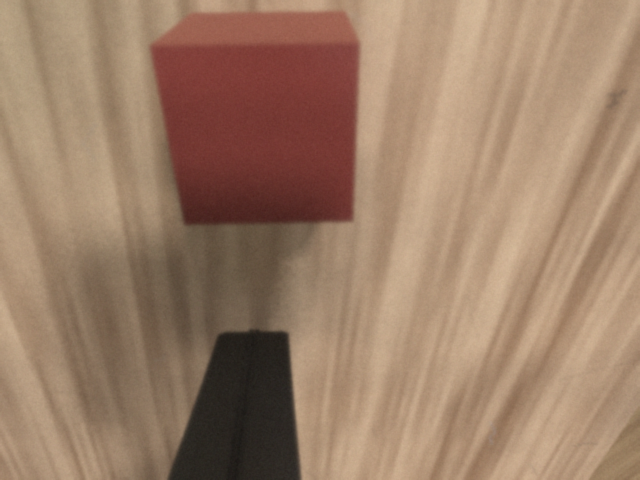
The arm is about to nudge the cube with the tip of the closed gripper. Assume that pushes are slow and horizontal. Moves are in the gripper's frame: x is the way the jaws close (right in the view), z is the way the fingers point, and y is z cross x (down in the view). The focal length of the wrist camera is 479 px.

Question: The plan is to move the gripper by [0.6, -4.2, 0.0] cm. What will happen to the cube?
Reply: It slides along with almost no turn.

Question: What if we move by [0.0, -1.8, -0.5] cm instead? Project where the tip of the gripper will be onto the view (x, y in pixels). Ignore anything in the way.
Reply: [246, 289]

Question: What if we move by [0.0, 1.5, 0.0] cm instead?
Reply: [260, 387]
